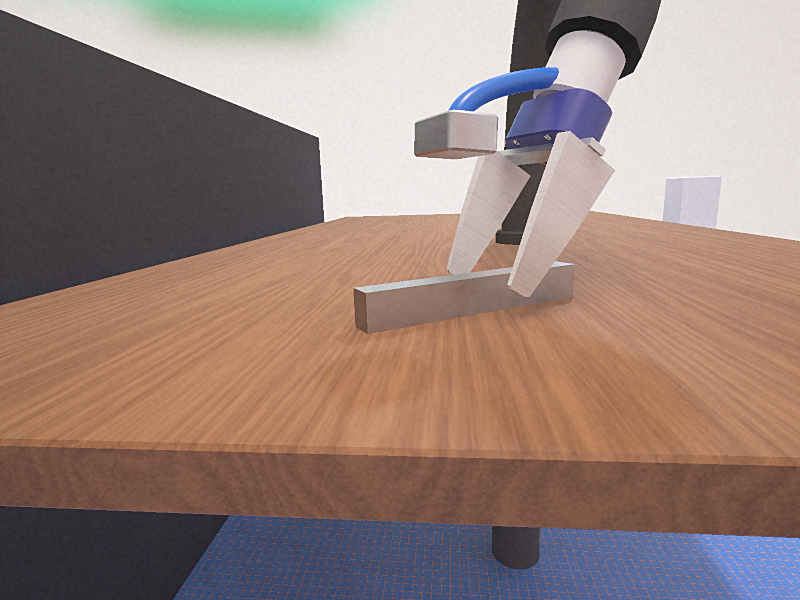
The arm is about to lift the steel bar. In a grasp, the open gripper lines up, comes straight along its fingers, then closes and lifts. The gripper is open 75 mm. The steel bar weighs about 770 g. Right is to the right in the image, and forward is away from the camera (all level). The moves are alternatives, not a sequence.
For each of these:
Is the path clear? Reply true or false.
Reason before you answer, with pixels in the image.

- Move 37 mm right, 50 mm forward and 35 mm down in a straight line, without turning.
Path of the gripper's tip: [483, 283] to [516, 311]
Height above the table: 19 mm to -16 mm
After 33 mm, a finger hits the table at [537, 310].
Answer: false

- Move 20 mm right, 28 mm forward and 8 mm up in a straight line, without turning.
Path of the gripper's tip: [483, 283] to [502, 266]
Height above the table: 19 mm to 27 mm
Nothing is in the way.
Answer: true

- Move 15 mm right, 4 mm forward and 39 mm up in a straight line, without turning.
Path of the gripper's tip: [483, 283] to [504, 229]
Height above the table: 19 mm to 58 mm
Nothing is in the way.
Answer: true

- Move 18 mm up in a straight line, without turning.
Path of the gripper's tip: [483, 283] to [483, 259]
Height above the table: 19 mm to 37 mm
Nothing is in the way.
Answer: true
